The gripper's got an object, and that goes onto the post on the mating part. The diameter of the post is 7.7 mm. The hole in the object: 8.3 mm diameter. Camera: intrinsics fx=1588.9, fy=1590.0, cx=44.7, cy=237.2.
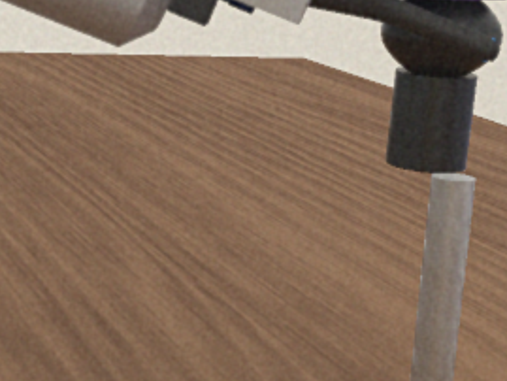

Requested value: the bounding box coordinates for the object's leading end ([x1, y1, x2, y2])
[385, 157, 465, 174]
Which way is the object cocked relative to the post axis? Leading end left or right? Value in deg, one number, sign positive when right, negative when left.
-1
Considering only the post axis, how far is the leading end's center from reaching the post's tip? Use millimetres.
2.1 mm
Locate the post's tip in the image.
(453, 177)
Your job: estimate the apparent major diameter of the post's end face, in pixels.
44
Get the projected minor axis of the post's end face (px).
8
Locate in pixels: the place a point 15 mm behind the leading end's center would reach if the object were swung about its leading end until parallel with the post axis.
(433, 80)
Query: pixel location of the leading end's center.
(425, 165)
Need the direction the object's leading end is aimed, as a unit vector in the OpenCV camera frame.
[-0.06, 0.97, 0.24]
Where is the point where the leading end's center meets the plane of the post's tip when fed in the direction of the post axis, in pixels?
(423, 177)
